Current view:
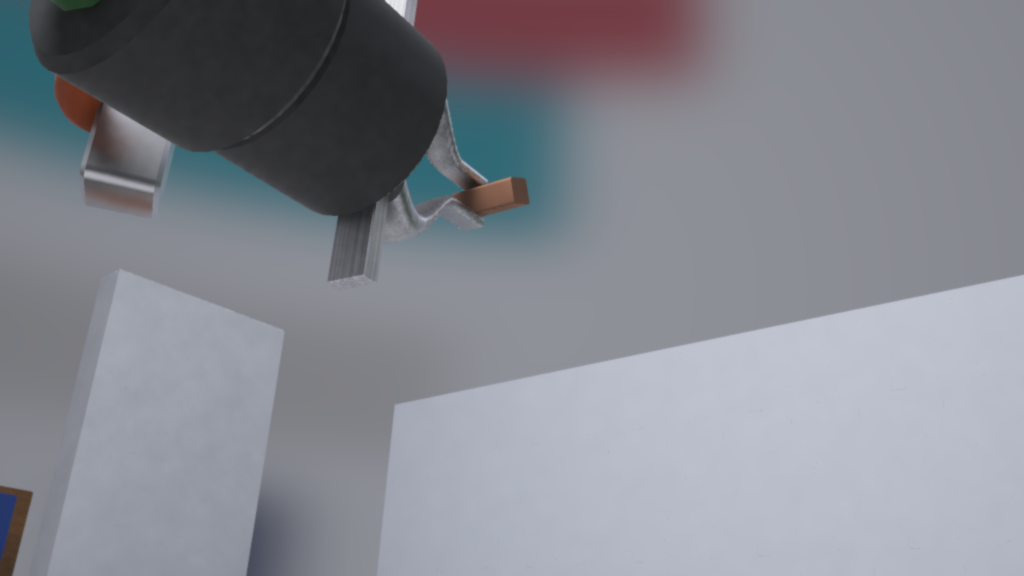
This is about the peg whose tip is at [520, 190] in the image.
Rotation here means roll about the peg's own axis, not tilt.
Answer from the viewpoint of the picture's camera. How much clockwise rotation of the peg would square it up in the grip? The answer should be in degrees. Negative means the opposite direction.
23
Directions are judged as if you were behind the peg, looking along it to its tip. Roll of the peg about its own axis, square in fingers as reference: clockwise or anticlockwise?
Clockwise
